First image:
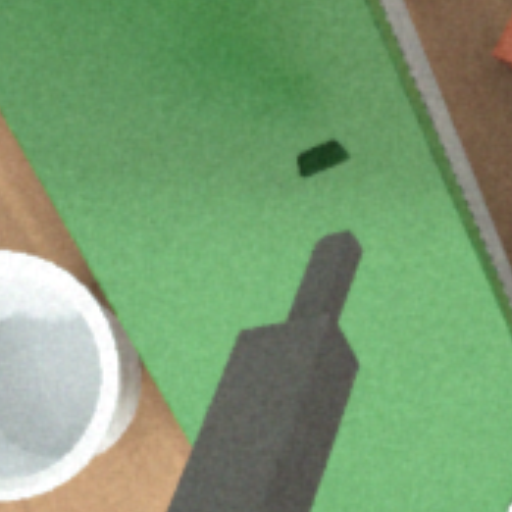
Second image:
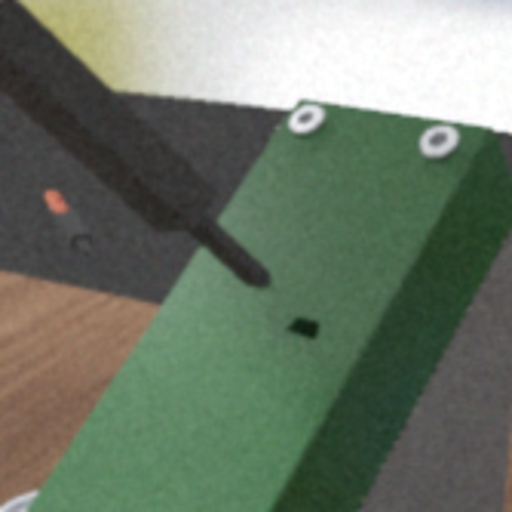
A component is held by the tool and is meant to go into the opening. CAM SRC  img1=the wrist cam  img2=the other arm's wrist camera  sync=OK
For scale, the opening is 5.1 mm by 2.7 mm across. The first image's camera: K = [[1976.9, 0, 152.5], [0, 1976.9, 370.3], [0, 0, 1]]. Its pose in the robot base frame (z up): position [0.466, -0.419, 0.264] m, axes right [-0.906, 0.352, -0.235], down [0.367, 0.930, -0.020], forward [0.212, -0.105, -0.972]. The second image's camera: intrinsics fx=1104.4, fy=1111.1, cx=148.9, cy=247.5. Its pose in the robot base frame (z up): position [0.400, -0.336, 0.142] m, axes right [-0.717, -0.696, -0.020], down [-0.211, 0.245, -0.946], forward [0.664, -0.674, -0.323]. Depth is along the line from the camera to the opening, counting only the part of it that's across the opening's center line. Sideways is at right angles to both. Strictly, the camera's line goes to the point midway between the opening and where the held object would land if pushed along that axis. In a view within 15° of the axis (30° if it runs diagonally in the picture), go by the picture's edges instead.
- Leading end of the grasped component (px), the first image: [340, 238]
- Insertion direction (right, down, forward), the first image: [-0.04, -0.56, 0.83]
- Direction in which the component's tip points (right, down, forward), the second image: [0.69, 0.61, 0.38]
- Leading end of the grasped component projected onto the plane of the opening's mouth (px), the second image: [298, 335]
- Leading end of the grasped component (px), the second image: [264, 283]
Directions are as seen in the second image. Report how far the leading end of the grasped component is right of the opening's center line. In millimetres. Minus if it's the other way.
-1
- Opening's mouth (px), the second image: [304, 327]
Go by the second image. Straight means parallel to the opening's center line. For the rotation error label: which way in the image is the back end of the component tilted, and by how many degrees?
Left, 12°
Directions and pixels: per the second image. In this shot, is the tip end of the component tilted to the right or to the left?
It's tilted to the right.
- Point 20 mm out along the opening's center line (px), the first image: [346, 270]
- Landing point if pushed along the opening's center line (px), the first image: [325, 170]
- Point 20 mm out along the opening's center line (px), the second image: [247, 240]
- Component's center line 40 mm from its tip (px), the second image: [38, 73]
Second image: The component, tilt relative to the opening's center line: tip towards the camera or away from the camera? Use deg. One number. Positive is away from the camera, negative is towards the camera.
-18
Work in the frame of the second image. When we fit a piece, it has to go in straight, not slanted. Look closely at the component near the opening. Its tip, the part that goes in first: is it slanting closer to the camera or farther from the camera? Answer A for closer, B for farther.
A
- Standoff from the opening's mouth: 12 mm
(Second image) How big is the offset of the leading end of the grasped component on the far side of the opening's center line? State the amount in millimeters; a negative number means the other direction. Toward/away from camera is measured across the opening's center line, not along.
-1
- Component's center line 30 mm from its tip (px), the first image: [250, 479]
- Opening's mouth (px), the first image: [321, 157]
